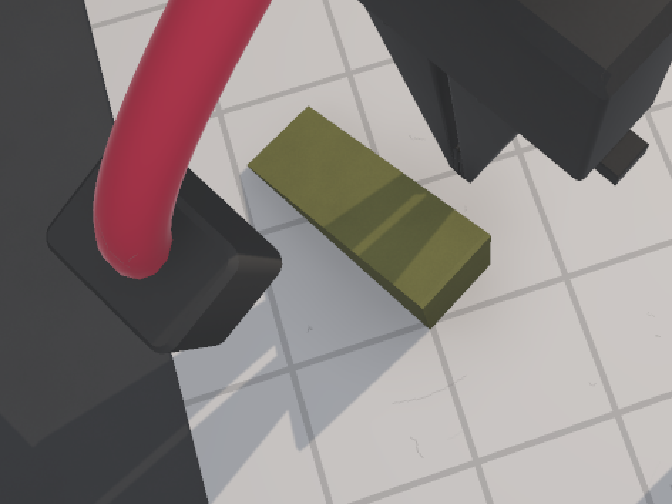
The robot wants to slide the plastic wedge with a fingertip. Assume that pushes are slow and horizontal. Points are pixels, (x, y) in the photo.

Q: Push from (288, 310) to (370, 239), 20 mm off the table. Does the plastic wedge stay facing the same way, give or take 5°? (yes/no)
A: yes
